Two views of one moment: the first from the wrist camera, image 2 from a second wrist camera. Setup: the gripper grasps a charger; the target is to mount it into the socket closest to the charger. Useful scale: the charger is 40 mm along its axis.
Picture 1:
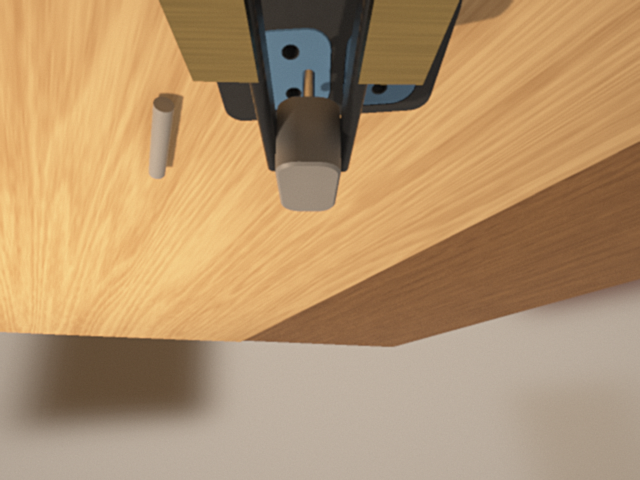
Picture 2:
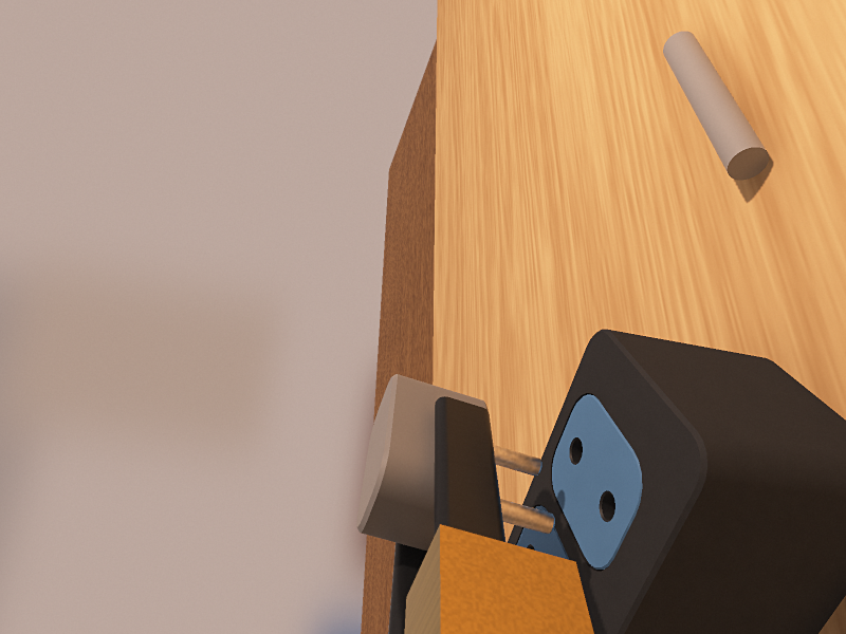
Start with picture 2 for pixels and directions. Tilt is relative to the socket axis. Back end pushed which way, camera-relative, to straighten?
Toward the camera.
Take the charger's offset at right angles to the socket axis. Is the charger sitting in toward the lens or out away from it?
out
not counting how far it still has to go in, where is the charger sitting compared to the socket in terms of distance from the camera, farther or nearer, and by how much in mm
farther, 2.7 mm
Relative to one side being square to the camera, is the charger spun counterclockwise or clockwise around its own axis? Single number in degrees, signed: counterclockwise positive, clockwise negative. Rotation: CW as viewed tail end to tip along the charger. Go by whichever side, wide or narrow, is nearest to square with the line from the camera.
-35.8
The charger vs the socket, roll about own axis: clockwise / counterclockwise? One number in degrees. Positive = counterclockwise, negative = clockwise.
-1.3
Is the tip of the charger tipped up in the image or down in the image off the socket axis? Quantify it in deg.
Down, 9.2°
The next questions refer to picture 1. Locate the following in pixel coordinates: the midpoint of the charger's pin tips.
(308, 90)
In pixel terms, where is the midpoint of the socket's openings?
(292, 74)
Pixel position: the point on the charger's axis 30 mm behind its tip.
(308, 165)
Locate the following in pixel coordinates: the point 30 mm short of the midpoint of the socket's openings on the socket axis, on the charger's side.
(296, 137)
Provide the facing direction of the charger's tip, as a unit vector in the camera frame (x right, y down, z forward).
[0.00, -0.97, 0.25]
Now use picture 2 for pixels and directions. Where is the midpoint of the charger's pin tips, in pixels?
(545, 494)
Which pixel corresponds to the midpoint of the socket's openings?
(590, 477)
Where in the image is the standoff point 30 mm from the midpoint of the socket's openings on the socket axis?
(465, 462)
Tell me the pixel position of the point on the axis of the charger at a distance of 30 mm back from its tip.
(418, 457)
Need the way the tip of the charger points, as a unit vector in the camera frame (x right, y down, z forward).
[0.94, 0.30, 0.13]
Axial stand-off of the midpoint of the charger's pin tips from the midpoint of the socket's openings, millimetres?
9.6 mm
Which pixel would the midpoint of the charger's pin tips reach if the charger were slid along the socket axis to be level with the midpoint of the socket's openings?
(583, 498)
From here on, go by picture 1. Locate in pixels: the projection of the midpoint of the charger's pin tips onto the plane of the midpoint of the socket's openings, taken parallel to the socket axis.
(306, 71)
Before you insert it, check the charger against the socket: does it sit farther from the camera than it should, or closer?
Closer
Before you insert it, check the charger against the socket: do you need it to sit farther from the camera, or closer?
Farther
